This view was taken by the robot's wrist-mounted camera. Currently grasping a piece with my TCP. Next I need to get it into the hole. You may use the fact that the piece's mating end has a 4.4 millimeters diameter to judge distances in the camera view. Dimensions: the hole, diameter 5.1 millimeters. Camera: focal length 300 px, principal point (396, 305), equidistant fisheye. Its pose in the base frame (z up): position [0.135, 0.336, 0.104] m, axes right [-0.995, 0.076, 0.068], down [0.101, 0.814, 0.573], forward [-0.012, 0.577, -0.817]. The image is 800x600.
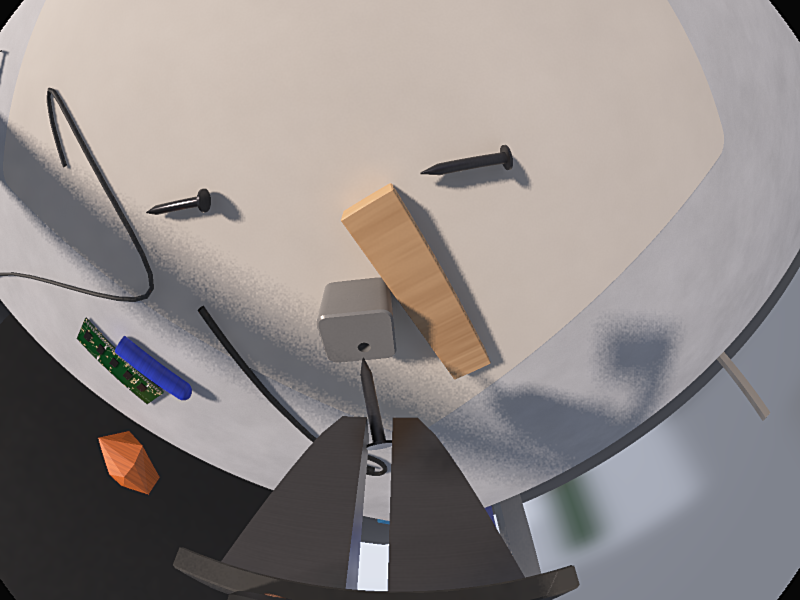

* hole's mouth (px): (364, 347)
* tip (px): (363, 358)
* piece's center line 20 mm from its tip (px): (373, 409)
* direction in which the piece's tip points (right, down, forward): [-0.21, -0.78, 0.59]
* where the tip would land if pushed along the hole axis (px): (363, 342)

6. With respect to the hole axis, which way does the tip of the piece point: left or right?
left

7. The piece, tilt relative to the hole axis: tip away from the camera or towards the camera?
towards

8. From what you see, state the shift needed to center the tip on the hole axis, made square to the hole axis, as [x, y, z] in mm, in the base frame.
[0.1, 2.6, 0.0]

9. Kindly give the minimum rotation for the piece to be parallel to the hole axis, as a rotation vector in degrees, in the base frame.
[18, 7, 0]

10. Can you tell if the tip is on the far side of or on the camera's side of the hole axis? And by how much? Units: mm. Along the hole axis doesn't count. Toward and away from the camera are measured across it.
3 mm to the camera's side

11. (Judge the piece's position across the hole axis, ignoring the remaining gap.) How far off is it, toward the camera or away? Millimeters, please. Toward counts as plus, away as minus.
+3 mm
